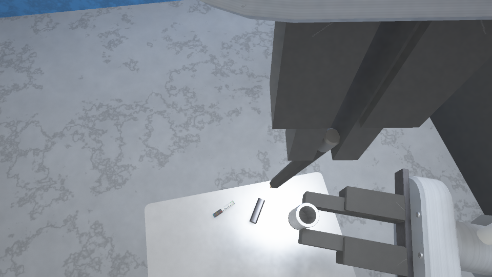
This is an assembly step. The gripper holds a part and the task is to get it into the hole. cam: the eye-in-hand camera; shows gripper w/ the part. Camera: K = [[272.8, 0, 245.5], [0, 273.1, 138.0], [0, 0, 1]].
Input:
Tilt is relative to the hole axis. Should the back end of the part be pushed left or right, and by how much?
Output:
Left, 5.7°
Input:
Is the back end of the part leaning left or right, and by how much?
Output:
Right, 5.7°
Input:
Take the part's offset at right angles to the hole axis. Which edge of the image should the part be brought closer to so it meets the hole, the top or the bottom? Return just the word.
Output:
bottom
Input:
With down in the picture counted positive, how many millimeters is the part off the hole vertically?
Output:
-23.4 mm
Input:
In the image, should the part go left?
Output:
No
